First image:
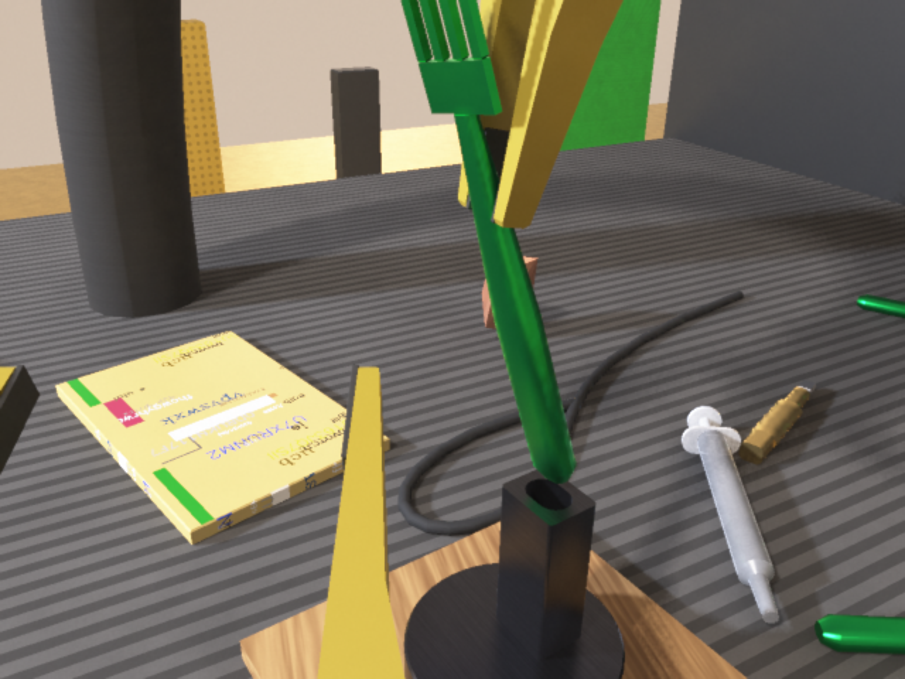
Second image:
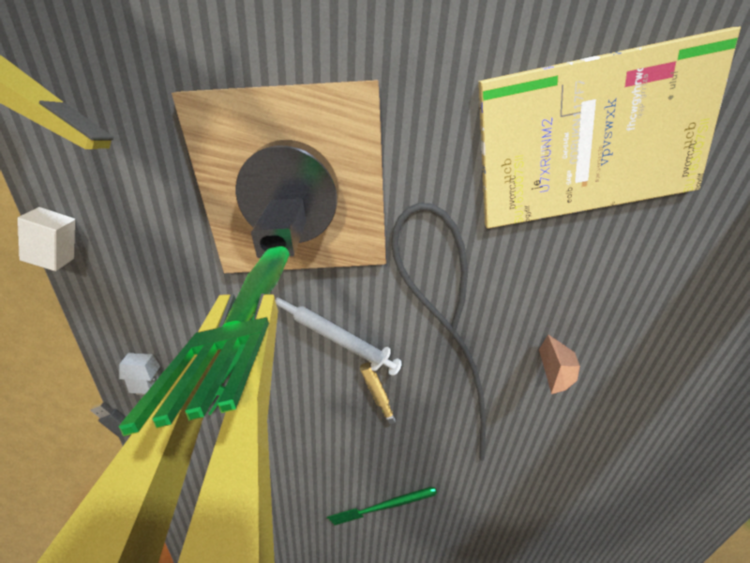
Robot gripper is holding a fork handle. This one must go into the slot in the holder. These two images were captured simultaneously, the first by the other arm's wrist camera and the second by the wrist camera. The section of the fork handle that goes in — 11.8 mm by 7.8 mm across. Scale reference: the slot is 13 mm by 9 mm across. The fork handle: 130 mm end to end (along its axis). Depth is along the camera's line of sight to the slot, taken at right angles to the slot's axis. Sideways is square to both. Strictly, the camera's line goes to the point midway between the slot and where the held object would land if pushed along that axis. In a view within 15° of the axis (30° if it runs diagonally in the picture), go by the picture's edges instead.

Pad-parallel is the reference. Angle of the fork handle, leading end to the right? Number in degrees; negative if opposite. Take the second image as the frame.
-7
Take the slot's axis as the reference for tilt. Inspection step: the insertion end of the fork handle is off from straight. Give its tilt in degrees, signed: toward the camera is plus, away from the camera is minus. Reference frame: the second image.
-16°
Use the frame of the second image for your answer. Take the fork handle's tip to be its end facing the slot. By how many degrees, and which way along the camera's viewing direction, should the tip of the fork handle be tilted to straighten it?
16° toward the camera
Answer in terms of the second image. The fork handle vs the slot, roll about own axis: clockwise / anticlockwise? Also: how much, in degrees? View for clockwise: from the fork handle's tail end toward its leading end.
Anticlockwise, 7 degrees
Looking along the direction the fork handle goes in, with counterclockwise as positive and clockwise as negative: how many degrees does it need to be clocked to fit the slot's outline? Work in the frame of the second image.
-7°
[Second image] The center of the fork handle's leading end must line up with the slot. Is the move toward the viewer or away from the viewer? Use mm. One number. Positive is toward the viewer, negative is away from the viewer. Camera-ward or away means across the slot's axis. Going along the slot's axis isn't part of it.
+2.7
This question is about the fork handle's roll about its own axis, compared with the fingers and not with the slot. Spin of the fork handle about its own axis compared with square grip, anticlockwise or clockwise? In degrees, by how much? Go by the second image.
Anticlockwise, 11 degrees
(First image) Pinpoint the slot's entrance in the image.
(548, 494)
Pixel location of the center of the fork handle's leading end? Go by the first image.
(557, 475)
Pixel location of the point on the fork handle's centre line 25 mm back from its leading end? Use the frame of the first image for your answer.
(536, 394)
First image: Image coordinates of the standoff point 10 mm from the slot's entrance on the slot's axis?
(551, 460)
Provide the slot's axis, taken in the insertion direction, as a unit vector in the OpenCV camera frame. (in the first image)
[-0.01, 0.89, 0.45]
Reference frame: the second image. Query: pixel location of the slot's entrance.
(273, 243)
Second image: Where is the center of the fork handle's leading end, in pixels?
(277, 253)
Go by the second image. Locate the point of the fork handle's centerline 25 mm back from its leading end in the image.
(270, 266)
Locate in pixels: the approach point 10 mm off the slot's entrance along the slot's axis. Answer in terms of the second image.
(268, 253)
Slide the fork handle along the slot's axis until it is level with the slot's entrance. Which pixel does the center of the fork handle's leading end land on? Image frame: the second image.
(278, 251)
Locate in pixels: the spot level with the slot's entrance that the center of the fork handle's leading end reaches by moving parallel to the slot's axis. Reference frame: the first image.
(556, 483)
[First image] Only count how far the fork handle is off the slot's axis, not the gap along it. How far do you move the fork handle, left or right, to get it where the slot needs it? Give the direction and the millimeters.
1.8 mm left
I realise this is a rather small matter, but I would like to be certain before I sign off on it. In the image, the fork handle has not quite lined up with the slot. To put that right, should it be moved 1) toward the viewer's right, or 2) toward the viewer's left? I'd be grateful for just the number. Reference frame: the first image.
2
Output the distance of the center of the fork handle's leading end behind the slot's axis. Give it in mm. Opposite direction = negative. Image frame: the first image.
+4.5
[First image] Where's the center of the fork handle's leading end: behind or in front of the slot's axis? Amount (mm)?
Behind, 4.5 mm
